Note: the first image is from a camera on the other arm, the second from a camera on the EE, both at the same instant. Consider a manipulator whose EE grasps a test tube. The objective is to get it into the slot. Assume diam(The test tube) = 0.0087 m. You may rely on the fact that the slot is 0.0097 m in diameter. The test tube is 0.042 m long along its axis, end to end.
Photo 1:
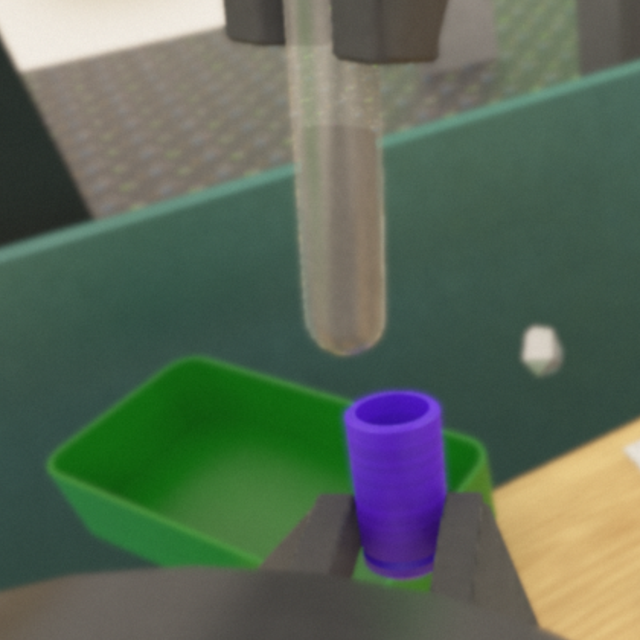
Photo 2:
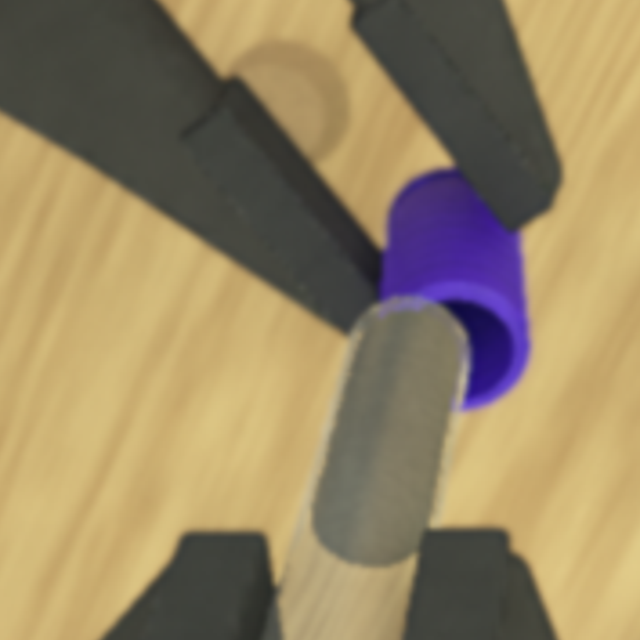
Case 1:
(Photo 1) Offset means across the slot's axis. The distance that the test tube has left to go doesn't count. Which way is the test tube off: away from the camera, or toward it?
toward
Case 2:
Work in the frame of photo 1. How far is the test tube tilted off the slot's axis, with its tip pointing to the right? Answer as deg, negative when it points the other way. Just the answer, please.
-4
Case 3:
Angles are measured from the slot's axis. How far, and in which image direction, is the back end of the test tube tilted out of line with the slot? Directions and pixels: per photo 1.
4° to the right
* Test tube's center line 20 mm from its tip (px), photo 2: (378, 483)
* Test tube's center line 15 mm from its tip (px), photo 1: (341, 221)
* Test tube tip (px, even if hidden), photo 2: (414, 328)
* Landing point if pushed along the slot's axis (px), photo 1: (357, 441)
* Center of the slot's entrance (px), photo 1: (392, 409)
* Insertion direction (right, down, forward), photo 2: [-0.13, -0.49, 0.86]
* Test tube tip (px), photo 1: (346, 350)
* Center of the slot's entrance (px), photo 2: (455, 350)
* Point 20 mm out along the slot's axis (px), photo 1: (377, 259)
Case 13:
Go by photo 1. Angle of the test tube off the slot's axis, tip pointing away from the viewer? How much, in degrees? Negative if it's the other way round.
4
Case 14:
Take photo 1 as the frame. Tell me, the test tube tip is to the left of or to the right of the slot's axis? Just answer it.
Left
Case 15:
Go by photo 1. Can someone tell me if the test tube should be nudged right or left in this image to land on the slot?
It should be nudged right.
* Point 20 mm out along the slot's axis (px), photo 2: (457, 490)
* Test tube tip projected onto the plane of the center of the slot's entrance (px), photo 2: (416, 254)
